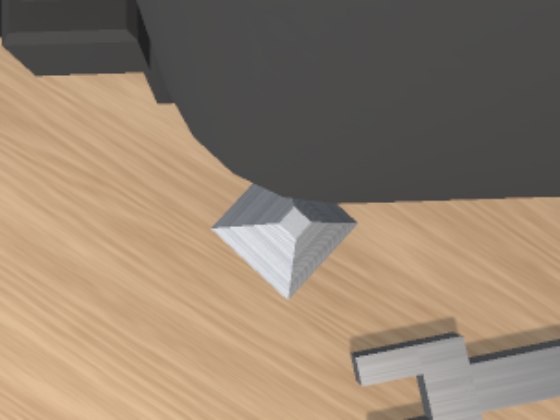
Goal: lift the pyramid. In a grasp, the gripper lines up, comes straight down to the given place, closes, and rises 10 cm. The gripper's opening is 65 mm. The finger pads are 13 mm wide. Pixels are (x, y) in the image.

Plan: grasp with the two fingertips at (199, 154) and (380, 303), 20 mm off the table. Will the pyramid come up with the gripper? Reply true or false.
true
